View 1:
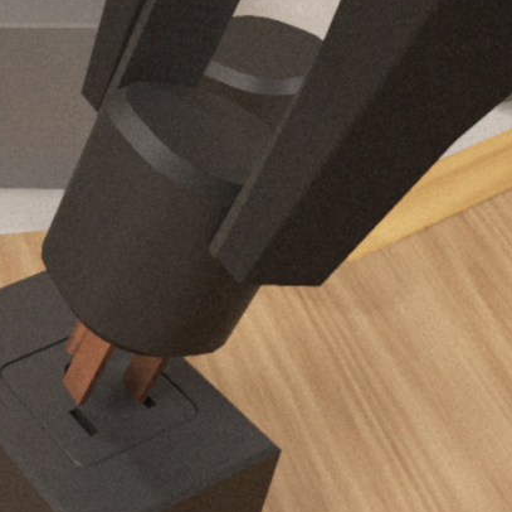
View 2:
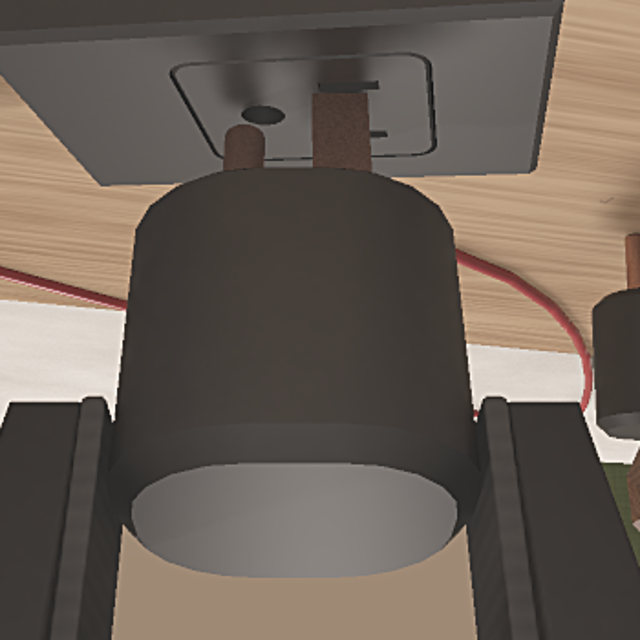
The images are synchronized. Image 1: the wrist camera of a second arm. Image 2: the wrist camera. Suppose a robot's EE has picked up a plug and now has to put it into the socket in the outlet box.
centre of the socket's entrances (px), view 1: [96, 390]
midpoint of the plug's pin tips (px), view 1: [90, 373]
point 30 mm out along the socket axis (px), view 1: [111, 259]
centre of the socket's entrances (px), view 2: [311, 113]
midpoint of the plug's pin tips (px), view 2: [294, 135]
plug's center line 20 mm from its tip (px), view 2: [294, 270]
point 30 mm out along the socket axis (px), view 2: [303, 359]
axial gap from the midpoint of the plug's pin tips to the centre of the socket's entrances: 3 mm
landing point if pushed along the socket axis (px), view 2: [295, 115]
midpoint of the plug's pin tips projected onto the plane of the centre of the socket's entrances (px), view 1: [88, 384]
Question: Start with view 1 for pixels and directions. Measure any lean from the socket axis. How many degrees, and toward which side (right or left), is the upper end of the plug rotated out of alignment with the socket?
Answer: 18° to the right
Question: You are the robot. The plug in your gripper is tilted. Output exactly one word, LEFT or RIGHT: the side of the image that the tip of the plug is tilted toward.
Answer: LEFT
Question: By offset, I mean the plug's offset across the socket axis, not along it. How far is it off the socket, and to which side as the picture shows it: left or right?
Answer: 1 mm to the left
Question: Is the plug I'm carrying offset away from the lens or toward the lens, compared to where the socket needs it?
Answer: It's offset away from the lens.
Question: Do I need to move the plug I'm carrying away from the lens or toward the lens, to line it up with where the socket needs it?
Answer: I need to move it toward the lens.
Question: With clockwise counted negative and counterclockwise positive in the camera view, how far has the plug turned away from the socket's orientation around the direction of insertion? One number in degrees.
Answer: -9°
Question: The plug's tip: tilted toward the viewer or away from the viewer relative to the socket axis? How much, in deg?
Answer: toward, 8°
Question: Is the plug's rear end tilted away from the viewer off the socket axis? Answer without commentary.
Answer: yes
